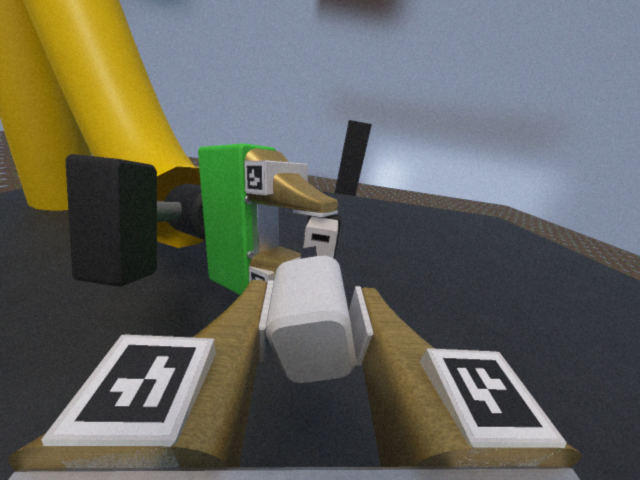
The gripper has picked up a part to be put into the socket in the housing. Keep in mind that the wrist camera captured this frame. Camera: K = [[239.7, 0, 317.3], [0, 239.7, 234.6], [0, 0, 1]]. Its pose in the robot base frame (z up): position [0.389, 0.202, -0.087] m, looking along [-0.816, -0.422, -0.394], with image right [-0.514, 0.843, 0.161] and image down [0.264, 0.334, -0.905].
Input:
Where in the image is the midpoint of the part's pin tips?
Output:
(311, 260)

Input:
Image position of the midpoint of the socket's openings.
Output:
(318, 250)

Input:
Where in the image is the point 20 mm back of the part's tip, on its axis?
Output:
(312, 293)

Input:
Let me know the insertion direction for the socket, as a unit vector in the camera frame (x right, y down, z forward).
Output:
[0.09, -0.31, 0.95]

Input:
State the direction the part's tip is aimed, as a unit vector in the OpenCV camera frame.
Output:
[-0.04, -0.51, 0.86]

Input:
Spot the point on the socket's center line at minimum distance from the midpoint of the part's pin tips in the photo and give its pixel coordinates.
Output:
(316, 258)

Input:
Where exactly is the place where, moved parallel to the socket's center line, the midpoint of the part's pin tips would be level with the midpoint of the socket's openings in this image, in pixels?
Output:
(313, 252)

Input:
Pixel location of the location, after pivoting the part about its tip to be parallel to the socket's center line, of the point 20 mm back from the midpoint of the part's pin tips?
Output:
(304, 283)

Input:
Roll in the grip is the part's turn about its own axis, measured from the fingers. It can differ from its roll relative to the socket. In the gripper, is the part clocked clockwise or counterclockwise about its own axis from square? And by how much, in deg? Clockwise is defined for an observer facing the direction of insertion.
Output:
counterclockwise, 17°

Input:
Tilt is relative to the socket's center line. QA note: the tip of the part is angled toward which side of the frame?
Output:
Left

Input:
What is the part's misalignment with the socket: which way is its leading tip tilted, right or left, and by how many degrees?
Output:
Left, 10 degrees

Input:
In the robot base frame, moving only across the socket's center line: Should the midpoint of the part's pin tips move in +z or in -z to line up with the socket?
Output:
+z

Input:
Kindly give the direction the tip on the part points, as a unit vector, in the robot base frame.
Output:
[-0.82, -0.57, 0.11]

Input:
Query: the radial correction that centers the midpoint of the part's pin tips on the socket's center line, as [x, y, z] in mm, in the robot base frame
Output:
[-1.0, 1.8, 1.4]

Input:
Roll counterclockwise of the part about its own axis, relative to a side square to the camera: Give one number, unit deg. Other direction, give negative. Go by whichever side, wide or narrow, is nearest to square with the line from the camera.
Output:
+9

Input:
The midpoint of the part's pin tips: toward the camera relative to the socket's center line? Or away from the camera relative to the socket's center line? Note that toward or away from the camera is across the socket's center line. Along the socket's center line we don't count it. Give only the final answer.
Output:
away

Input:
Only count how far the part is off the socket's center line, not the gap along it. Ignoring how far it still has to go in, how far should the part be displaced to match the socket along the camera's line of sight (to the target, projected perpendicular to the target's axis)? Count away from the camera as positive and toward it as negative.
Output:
-1.6 mm

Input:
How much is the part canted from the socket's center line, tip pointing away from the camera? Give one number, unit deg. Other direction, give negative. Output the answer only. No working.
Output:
-10

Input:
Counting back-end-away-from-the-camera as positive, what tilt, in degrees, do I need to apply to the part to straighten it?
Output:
-10 degrees

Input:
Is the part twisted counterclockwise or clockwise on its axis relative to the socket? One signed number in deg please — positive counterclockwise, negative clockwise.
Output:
+17

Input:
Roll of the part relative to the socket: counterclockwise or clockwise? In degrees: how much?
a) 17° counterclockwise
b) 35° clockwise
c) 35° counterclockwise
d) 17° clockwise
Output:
a
